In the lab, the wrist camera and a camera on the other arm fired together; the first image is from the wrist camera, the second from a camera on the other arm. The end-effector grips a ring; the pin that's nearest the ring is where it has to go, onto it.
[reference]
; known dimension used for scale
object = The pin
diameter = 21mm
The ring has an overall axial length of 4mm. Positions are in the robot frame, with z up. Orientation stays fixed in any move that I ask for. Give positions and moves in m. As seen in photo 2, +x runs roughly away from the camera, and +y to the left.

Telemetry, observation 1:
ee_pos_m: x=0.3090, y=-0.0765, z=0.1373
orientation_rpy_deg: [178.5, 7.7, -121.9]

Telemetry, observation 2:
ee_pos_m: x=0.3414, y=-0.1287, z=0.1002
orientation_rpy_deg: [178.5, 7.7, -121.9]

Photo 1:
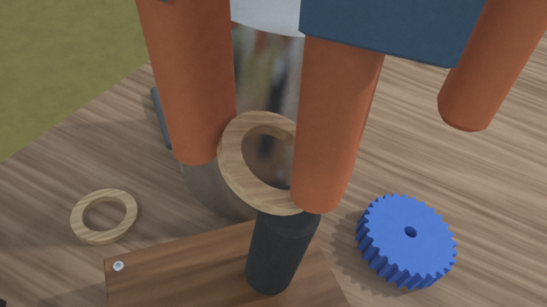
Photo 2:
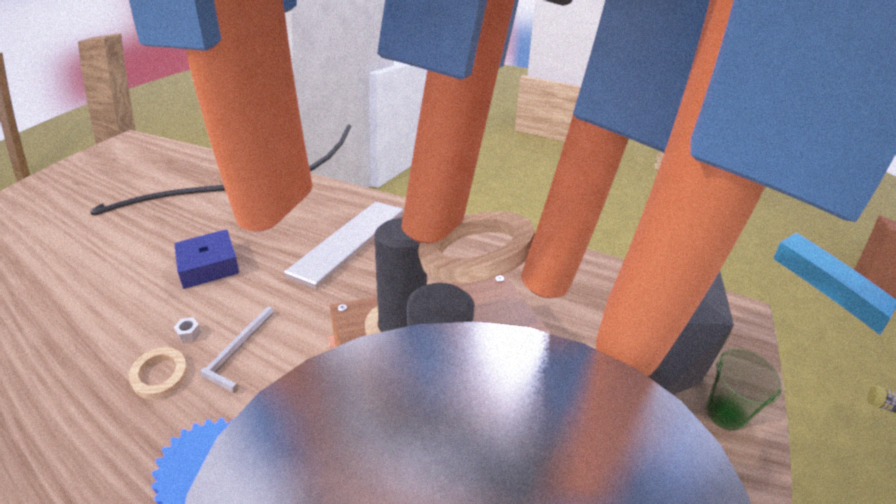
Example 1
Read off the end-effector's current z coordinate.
0.1002
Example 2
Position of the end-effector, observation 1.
x=0.3090, y=-0.0765, z=0.1373
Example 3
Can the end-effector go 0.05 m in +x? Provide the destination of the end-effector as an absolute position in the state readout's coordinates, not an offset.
x=0.3914, y=-0.1287, z=0.1002
